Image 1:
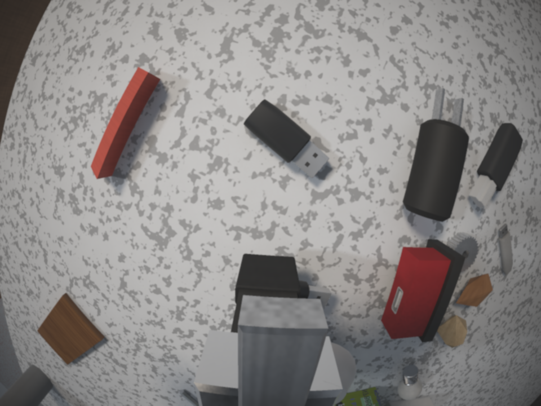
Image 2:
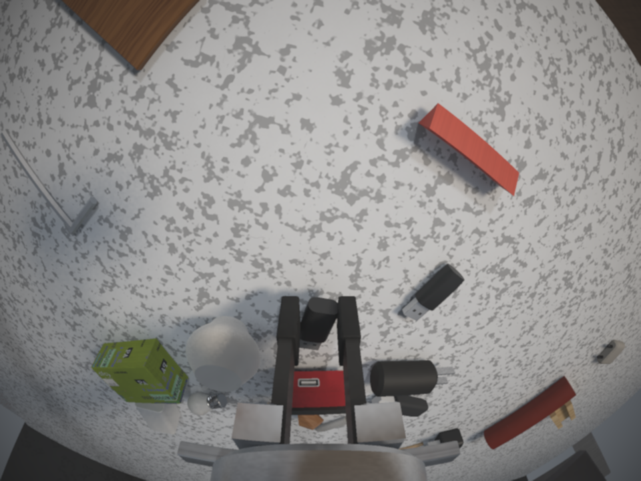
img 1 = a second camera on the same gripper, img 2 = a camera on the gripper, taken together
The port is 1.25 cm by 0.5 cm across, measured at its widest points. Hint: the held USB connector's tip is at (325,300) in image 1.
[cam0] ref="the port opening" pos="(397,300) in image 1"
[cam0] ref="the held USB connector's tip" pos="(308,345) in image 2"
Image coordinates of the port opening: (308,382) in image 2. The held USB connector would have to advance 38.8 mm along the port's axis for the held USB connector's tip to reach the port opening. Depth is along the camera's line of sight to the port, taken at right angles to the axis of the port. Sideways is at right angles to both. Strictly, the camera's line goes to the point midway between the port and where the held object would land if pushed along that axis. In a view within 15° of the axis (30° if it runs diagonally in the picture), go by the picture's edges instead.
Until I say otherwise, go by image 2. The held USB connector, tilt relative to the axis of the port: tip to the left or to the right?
left
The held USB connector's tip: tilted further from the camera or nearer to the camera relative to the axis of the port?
further
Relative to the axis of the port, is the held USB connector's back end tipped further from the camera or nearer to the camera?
nearer
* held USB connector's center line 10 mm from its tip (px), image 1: (306,298)
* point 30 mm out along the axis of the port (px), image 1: (343,300)
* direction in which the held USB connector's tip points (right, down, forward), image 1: [0.95, 0.25, 0.20]
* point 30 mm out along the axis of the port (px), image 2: (308,355)
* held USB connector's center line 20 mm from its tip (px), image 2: (315,326)
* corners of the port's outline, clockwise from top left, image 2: (299,379), (318,379), (318,385), (299,385)
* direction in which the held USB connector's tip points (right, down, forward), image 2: [-0.22, 0.75, 0.62]
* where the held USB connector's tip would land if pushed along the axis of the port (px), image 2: (308,382)
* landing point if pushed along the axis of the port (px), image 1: (397,300)
